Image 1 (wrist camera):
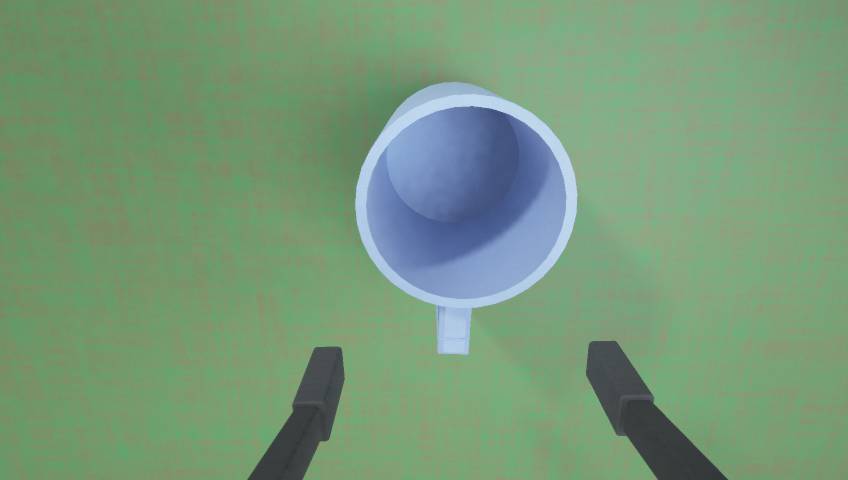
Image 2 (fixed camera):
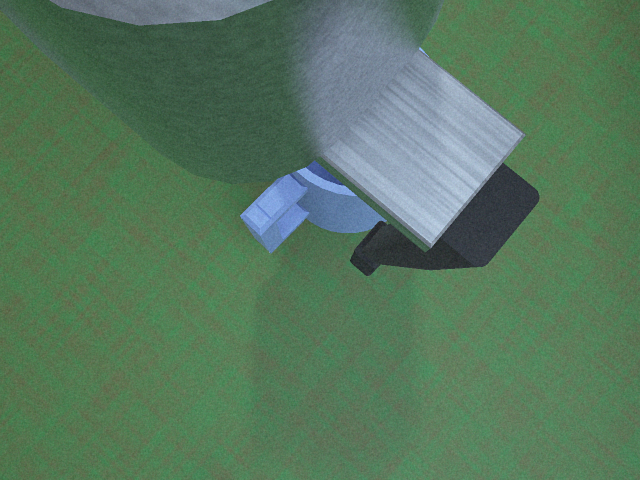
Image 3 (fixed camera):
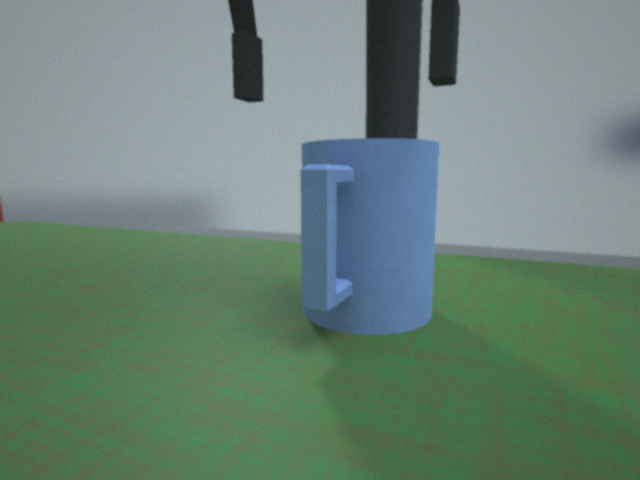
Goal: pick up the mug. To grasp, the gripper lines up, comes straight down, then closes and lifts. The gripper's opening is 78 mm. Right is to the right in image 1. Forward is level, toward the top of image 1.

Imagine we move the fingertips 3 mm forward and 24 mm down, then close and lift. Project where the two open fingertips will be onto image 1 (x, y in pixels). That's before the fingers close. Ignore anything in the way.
[352, 318] and [566, 314]

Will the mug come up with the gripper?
No.
